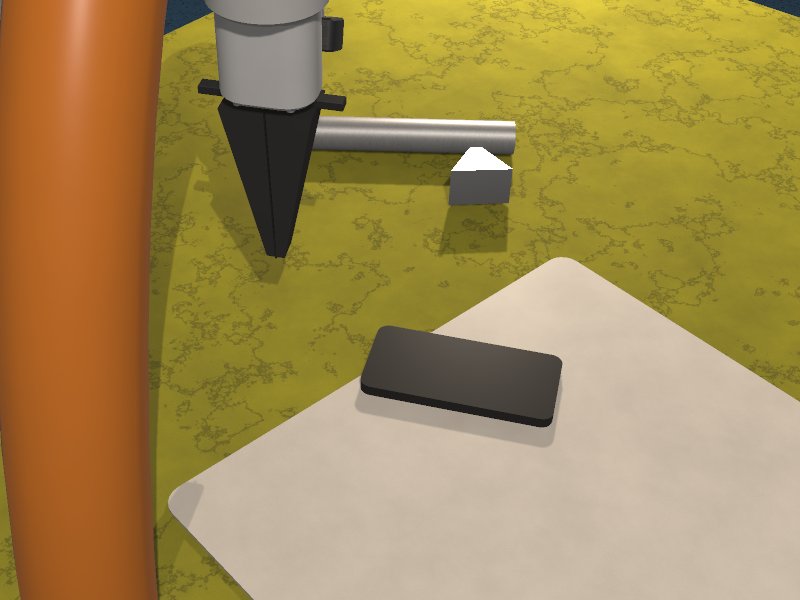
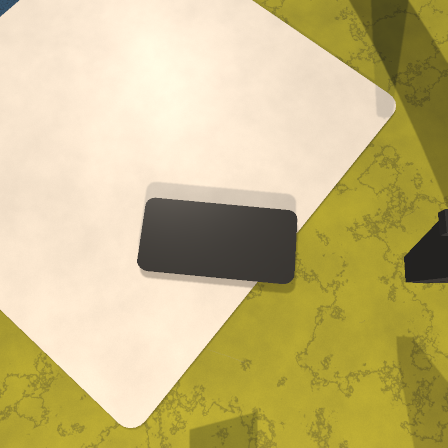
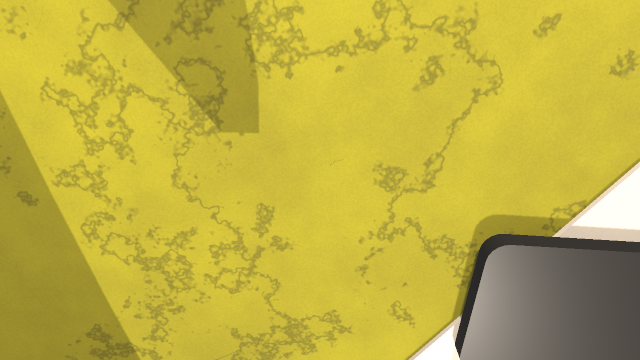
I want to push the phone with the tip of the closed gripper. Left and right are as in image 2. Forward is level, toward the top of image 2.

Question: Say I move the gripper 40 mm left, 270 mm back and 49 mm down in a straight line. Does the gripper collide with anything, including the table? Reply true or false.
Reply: true
